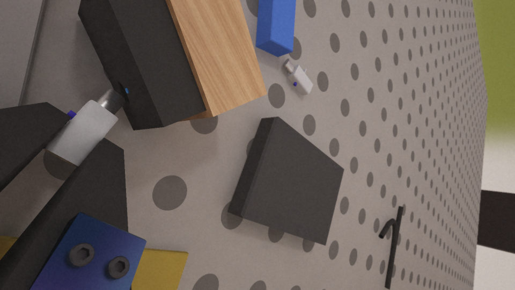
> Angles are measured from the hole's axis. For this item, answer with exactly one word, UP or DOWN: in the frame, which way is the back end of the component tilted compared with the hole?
DOWN

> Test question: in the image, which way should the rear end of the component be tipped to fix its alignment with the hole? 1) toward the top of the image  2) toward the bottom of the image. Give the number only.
1

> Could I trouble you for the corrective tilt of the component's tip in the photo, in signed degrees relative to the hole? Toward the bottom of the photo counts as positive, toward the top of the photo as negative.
+29°

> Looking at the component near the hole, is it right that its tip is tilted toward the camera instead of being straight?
No

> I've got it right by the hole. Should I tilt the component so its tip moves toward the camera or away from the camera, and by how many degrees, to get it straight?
Tip toward the camera, 9°

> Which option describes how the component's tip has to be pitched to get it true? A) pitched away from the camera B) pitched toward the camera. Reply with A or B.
B
